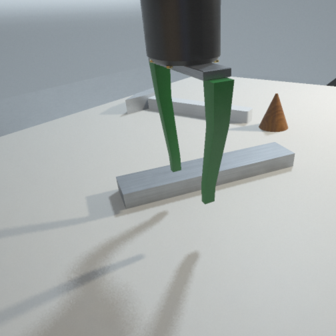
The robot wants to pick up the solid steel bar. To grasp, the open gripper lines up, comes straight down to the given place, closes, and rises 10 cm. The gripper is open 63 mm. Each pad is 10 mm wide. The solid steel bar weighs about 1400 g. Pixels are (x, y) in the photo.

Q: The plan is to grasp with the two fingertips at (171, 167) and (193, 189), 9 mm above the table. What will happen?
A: It swings in the fingers, since they grip too far from its center of mass.
